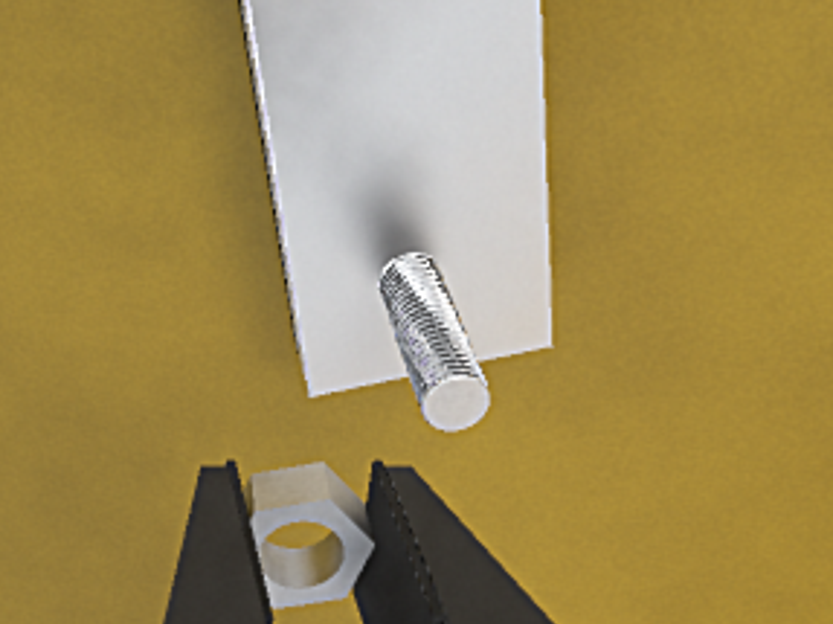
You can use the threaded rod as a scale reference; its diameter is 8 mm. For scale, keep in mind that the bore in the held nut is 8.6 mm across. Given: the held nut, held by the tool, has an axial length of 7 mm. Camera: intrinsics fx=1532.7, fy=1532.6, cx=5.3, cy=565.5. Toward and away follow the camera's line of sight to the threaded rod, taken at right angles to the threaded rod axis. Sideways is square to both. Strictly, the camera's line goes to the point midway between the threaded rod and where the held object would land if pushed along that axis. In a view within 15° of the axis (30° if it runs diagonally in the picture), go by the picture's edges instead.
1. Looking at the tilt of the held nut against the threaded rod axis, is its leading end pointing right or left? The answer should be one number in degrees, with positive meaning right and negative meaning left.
3
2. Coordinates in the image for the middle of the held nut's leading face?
(295,515)
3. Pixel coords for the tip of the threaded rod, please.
(456,405)
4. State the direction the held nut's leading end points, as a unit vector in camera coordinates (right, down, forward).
[0.07, -0.62, 0.78]
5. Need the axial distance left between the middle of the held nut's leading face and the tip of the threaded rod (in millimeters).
19.7
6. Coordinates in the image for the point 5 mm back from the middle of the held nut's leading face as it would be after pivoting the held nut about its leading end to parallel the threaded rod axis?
(302,547)
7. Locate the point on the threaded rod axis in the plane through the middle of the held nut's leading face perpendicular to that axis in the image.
(498,514)
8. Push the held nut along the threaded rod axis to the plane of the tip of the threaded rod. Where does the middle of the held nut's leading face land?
(271,406)
